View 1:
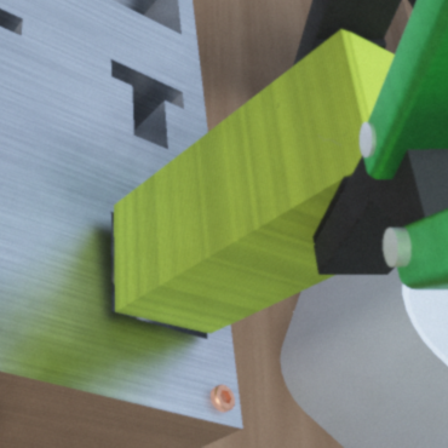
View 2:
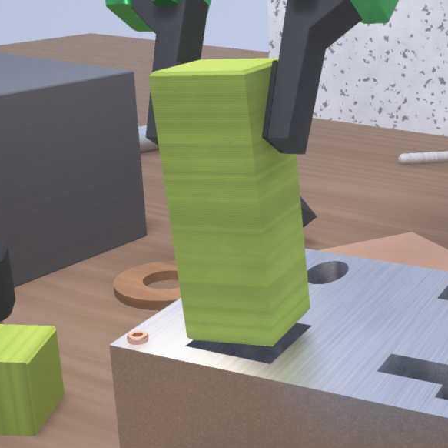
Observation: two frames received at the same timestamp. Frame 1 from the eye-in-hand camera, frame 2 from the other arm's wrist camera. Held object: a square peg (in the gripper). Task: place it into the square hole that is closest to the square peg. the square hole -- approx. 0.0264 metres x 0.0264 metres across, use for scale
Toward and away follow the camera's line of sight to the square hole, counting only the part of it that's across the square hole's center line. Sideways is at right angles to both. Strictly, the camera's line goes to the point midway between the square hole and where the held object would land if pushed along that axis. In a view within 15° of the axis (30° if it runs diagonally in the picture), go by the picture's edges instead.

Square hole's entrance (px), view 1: (158, 274)
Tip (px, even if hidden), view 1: (159, 270)
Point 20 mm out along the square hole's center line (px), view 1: (211, 235)
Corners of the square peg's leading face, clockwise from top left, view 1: (114, 211), (197, 235), (204, 330), (116, 309)
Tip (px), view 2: (250, 325)
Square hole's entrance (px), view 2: (250, 335)
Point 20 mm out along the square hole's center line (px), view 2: (248, 269)
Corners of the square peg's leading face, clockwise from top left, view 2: (192, 339), (231, 306), (306, 312), (272, 346)
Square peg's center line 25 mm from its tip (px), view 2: (241, 241)
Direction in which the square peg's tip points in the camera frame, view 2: [0.06, 0.93, 0.36]
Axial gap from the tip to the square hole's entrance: 2.4 mm
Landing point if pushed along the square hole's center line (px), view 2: (251, 333)
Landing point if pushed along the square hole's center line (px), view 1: (153, 274)

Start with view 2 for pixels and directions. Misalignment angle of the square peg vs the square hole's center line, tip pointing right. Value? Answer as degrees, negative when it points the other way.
+4

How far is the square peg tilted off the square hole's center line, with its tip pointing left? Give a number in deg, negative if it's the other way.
-4

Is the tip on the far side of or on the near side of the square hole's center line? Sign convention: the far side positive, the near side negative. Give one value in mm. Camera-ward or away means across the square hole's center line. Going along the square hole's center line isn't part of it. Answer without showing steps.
+1.5

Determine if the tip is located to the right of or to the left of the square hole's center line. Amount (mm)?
0.3 mm right

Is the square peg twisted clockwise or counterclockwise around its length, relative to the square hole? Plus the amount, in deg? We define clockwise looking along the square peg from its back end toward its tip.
3° counterclockwise

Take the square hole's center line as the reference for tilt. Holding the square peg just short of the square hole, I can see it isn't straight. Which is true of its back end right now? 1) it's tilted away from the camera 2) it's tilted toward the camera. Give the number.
1

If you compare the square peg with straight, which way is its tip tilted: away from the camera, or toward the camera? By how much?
Toward the camera, 3 degrees
